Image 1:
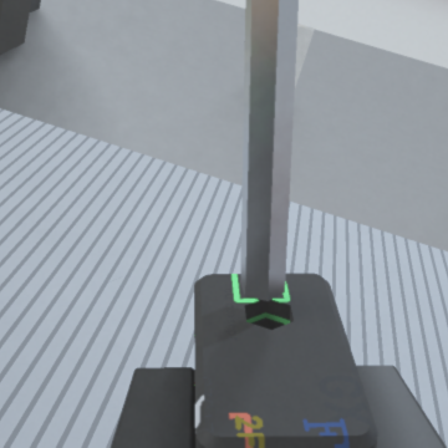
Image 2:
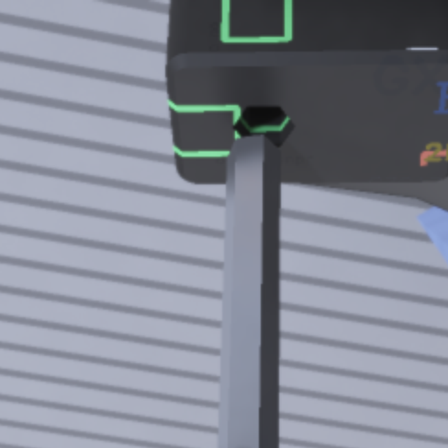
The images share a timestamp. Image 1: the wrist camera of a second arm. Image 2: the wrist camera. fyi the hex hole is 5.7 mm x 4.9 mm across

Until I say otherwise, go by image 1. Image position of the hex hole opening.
[268, 313]
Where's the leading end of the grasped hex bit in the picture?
[262, 290]
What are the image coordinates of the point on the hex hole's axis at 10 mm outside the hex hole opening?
[271, 230]
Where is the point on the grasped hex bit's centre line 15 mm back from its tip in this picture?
[266, 160]
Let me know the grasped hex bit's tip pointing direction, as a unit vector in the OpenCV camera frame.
[0.01, 0.92, 0.39]
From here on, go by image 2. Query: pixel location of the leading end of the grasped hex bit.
[253, 151]
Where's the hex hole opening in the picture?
[263, 126]
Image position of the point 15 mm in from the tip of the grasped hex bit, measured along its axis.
[251, 281]
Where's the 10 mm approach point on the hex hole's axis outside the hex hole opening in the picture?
[262, 210]
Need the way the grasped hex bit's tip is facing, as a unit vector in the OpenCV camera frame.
[0.01, -0.86, 0.50]
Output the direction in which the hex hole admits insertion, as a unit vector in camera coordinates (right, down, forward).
[0.01, -0.86, 0.50]
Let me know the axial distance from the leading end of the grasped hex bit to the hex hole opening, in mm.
2.3
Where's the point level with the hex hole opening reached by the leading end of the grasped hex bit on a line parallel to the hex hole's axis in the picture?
[254, 132]
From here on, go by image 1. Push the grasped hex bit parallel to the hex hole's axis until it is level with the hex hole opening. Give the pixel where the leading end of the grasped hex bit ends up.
[261, 308]
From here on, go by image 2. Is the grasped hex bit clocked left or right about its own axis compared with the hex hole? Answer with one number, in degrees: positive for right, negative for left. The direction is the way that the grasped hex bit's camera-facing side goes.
-7.9
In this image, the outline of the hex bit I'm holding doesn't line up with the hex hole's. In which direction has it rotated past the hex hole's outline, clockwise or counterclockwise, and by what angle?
Counterclockwise, 7.9°.
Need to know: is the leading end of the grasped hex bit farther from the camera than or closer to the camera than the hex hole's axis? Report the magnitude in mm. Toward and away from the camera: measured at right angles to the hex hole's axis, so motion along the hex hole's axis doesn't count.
0.7 mm farther
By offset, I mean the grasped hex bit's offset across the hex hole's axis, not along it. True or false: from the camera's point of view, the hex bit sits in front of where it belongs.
False
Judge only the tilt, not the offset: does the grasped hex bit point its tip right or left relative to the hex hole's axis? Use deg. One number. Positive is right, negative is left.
0.0
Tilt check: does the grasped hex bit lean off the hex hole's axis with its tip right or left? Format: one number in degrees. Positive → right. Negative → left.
0.0
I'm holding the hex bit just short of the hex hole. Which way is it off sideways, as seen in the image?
Left.
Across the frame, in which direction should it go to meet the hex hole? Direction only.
right
